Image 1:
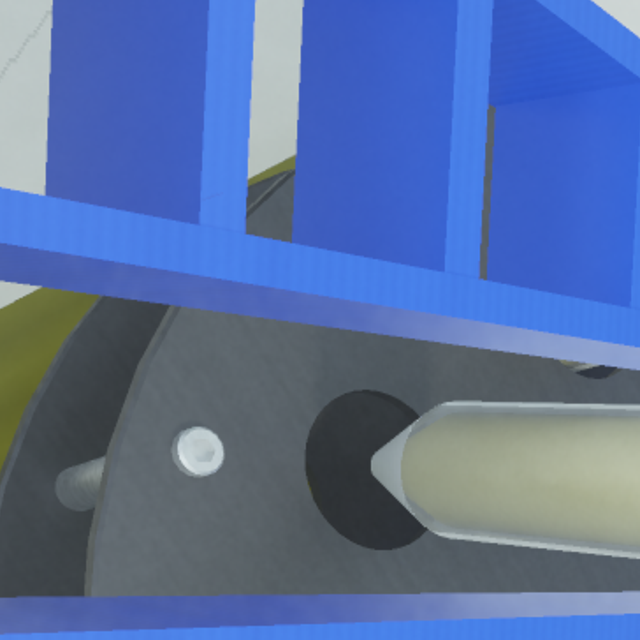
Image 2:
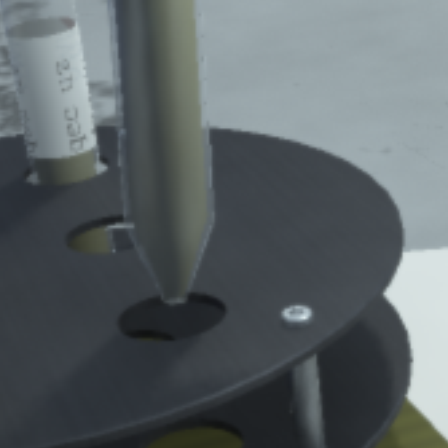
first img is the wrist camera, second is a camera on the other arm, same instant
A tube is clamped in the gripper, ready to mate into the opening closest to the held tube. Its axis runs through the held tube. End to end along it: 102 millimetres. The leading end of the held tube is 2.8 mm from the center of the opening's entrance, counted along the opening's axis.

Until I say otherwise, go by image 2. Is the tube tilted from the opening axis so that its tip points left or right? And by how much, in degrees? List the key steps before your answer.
Tip at (175, 301)
30 mm back along its center line: (162, 118)
If it were straight, that would be at (149, 127)
The difference has a component of 14.1 px right
At about 6.34 px/mm, that's 14.1 / 6.34 = 2.2 mm
Its back end leans asin(2.2 / 30) = 4° that way, so its tip points left
So: 4 degrees left

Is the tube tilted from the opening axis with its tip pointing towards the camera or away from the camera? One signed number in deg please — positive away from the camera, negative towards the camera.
-10

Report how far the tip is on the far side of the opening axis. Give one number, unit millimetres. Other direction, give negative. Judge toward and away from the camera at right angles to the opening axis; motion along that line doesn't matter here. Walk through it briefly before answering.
Image 2: tip at (175, 301), opening at (171, 316)
Image 1: tip at (384, 465), opening at (377, 469)
Let g be the gap along the axis, d the offset away from image 2's camera, and s the offset to the right in image 2
s ≈ 0.9 mm
In image 2 it looks 2.4 mm out along the axis: 0.91 g + 0.42 d = 2.4
In image 1 it looks -0.3 mm across the axis (down is positive): 0.99 d + 0.11 s = -0.3
Solving: g = 2.8 mm, d = -0.4 mm
So: -0.4

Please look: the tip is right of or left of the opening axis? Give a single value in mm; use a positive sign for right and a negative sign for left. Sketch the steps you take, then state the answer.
Tip at (175, 301), opening at (171, 316)
Gap along the axis ≈ 2.8 mm
Pushed straight in, it lands at (177, 316)
Its miss has a component of 5.5 px right
Scale that way ≈ 6.03 px/mm
Offset = 5.5 / 6.03 = 0.9 mm
So: 0.9

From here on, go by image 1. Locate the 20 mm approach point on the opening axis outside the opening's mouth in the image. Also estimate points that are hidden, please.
(490, 440)

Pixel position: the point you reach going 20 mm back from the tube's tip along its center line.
(500, 472)

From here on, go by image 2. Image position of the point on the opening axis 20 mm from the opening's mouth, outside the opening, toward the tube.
(155, 204)

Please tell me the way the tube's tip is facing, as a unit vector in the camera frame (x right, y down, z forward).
[0.06, 0.95, 0.29]

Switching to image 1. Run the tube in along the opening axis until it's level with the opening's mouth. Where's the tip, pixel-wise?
(369, 469)
